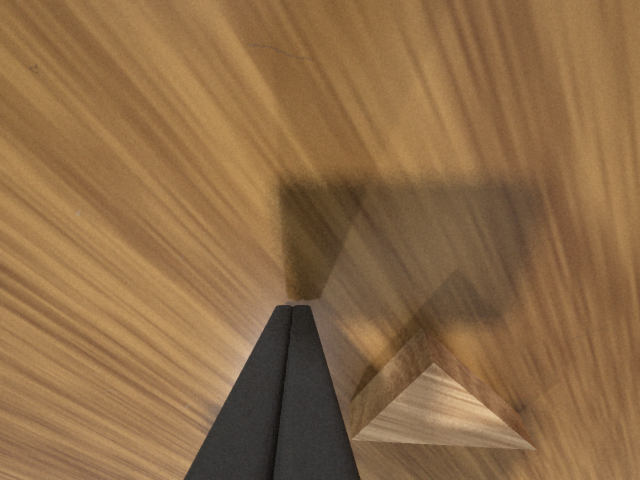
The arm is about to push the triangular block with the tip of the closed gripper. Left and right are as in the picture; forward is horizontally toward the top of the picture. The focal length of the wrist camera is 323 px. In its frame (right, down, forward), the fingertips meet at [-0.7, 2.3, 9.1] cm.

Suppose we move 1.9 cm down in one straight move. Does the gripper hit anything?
Yes.
